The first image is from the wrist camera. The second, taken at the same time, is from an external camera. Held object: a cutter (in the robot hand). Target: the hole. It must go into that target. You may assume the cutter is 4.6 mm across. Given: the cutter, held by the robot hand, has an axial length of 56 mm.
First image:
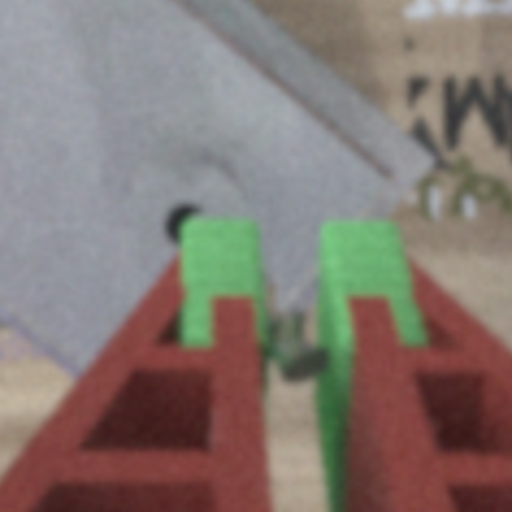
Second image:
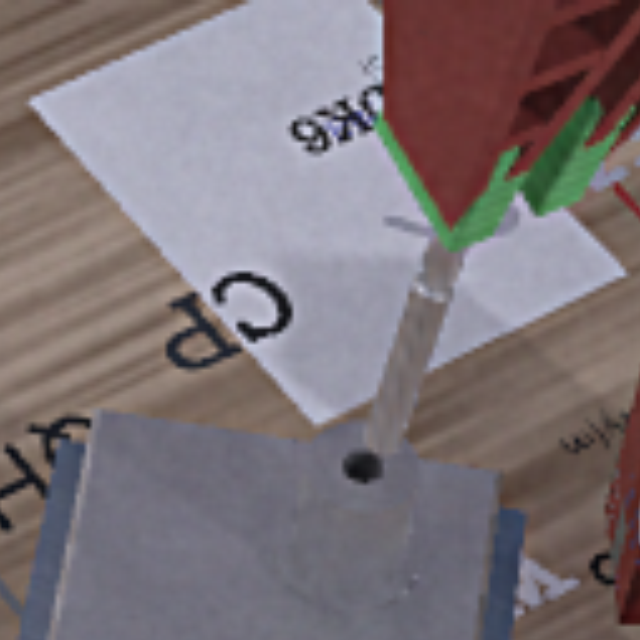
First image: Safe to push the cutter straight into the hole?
No. Tilt the cutter's tail end 7.5 deg to the left, pivoting on its leading end. Move the cutter 1.9 mm to the left. Then push it straight in.
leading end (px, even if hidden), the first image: (205, 232)
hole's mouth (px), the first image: (187, 226)
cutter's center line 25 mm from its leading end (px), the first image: (243, 280)
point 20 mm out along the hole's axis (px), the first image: (186, 261)
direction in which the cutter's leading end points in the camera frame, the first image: [-0.14, -0.17, 0.98]
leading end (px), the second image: (381, 443)
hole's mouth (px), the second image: (363, 466)
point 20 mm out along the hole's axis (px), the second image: (385, 346)
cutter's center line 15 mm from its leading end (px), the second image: (412, 348)
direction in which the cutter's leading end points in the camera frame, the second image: [-0.16, 0.55, 0.82]
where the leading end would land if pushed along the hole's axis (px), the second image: (377, 461)
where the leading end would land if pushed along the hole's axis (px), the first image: (205, 227)
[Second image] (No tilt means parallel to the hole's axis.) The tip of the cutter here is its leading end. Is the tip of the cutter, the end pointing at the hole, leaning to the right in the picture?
No
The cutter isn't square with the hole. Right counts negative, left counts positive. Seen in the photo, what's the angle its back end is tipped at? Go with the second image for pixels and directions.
-5.8°
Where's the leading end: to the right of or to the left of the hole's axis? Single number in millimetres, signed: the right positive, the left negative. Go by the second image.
+1.5
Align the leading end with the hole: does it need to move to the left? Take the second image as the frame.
yes
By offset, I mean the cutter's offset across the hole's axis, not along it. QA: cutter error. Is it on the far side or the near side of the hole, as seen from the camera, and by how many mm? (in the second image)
Far side, 1.1 mm
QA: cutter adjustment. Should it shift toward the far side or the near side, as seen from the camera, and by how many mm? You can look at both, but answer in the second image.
Near side, 1.1 mm
